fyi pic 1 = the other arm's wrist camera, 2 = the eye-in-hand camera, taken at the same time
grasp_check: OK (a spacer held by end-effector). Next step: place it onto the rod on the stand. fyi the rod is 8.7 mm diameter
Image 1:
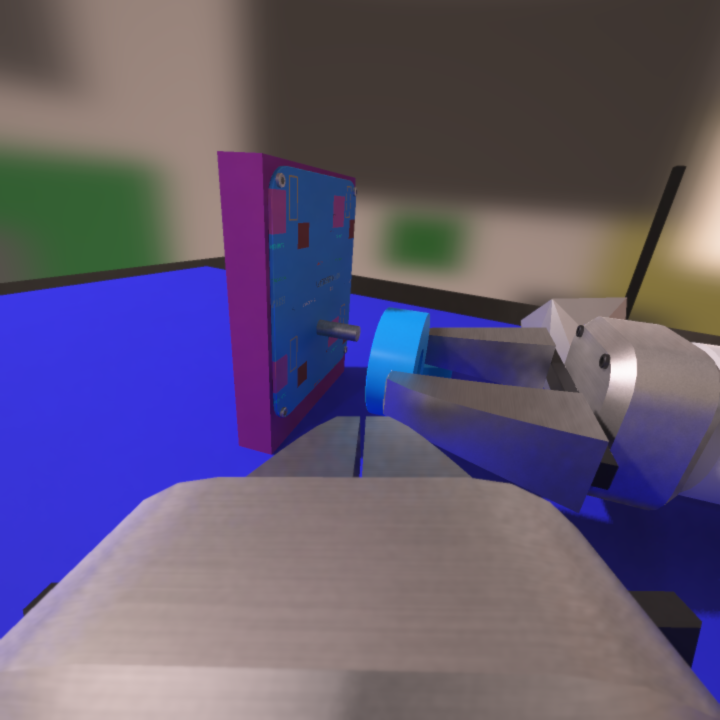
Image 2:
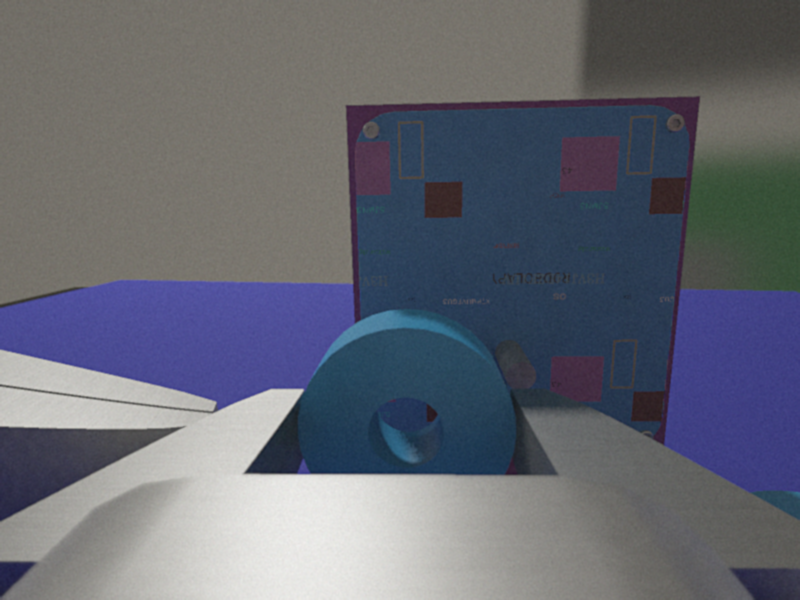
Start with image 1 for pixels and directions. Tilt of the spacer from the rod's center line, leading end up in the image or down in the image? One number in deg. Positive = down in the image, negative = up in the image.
0

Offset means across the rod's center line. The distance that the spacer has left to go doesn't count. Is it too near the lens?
Yes

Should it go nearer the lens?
No

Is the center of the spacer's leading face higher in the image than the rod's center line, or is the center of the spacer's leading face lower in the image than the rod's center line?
lower

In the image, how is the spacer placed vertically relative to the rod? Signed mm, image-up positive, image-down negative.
-10.7 mm
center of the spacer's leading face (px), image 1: [380, 360]
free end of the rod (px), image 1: [358, 334]
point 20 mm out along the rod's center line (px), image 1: [394, 340]
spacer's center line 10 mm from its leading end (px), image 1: [402, 364]
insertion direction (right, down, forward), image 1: [-0.95, -0.18, 0.25]
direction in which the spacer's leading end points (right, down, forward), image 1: [-0.95, -0.18, 0.25]
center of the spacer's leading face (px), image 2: [408, 401]
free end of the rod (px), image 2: [521, 376]
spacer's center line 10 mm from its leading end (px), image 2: [407, 418]
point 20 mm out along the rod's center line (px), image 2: [536, 404]
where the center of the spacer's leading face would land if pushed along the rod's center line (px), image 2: [409, 372]
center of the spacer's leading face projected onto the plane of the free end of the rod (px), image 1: [337, 352]
